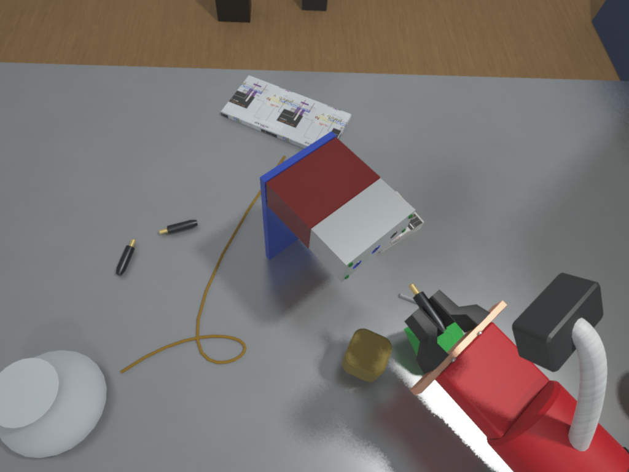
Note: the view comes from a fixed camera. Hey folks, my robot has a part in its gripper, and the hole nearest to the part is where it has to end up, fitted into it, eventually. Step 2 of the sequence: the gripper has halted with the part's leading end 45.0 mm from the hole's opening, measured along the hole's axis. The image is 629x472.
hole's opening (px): (375, 249)
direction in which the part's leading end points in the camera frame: [-0.49, -0.78, 0.39]
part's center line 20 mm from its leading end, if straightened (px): (427, 301)
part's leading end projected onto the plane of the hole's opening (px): (375, 249)
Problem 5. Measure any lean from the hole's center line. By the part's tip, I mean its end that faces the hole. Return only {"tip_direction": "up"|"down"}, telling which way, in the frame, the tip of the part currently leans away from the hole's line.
{"tip_direction": "up"}
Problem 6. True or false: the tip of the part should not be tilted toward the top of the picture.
True
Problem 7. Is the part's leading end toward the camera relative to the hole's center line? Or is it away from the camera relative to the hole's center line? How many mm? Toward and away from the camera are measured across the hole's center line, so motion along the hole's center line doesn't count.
Can't tell exactly from this view: probably between 15 mm toward and 4 mm away. I'd look again from closer, or from another side.
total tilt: 12.0 degrees
